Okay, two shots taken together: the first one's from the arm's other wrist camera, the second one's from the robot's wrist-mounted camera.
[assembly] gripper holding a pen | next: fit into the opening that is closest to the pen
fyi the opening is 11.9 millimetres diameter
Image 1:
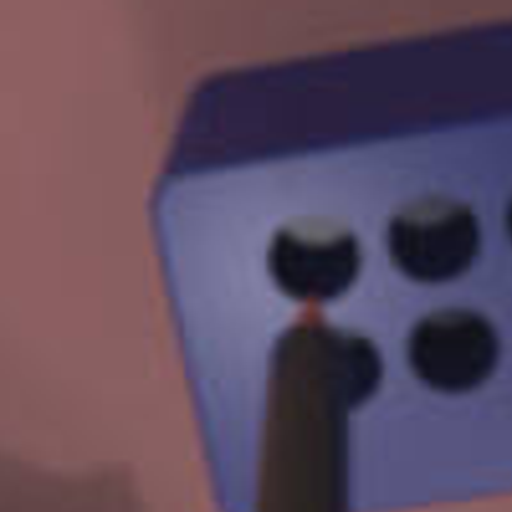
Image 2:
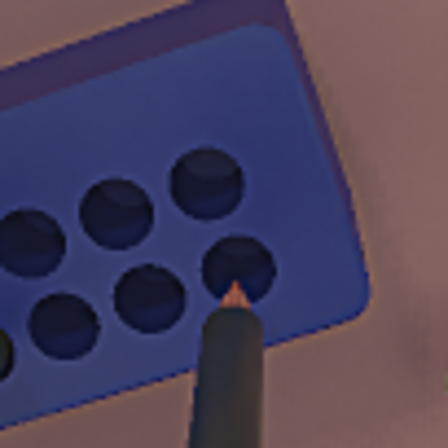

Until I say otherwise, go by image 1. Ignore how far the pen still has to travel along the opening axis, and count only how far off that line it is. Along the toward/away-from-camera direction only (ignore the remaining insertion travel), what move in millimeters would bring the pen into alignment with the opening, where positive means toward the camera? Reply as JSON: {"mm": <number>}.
{"mm": 1.2}
